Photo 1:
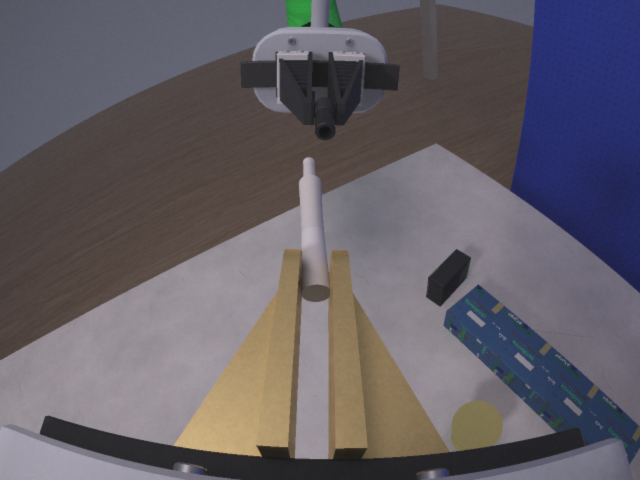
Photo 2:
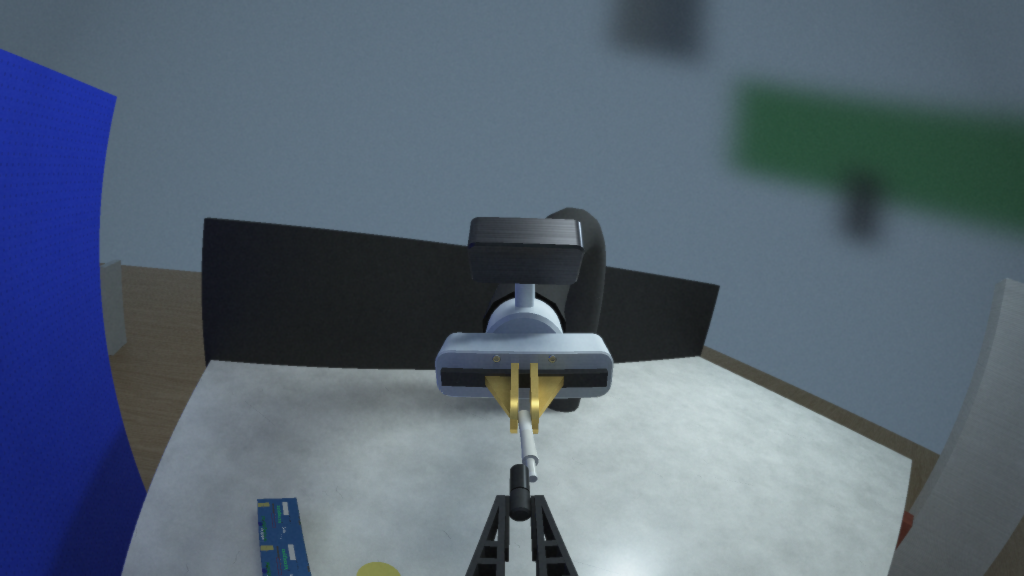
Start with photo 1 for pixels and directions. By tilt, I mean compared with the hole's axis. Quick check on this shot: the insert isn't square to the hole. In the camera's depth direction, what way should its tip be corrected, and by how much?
Away from the camera, 2°

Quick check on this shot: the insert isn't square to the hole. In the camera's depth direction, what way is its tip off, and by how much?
Toward the camera, 2°

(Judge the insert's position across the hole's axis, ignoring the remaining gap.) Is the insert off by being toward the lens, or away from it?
Away from the lens, 9 mm.

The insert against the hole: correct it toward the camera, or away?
toward the camera

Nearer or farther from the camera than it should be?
farther

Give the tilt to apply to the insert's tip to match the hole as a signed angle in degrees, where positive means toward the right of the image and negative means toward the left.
+2°

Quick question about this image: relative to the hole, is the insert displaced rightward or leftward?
It's displaced leftward.
